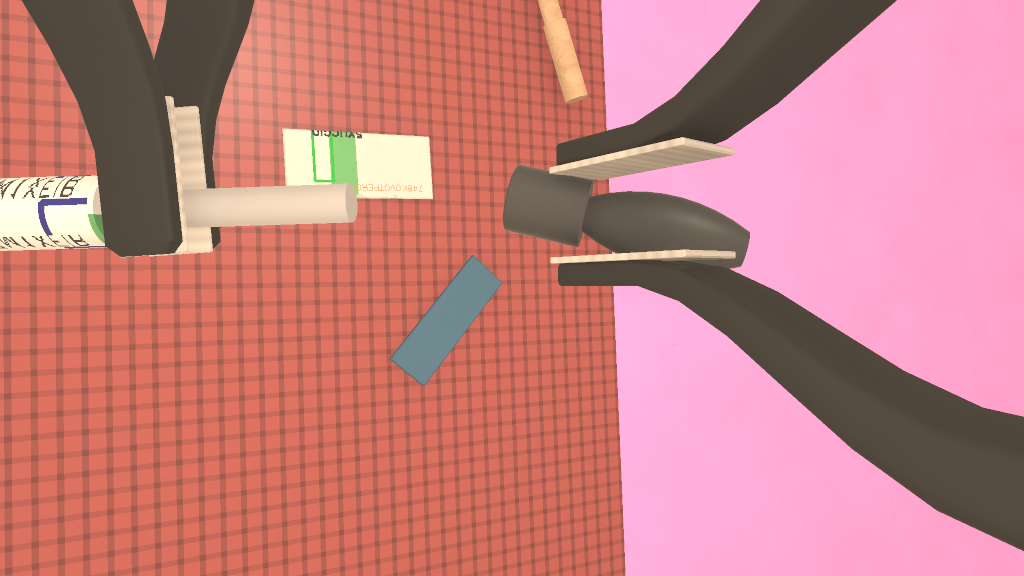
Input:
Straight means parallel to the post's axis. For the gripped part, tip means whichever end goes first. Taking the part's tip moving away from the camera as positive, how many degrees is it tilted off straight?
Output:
8°
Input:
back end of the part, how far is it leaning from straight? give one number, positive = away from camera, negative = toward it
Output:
-8°
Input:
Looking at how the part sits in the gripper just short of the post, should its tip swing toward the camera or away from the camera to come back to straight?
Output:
Its tip should swing 8° toward the camera.
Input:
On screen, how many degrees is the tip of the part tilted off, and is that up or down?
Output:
14°, up
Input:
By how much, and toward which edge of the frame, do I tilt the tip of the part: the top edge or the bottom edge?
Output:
14° toward the bottom edge
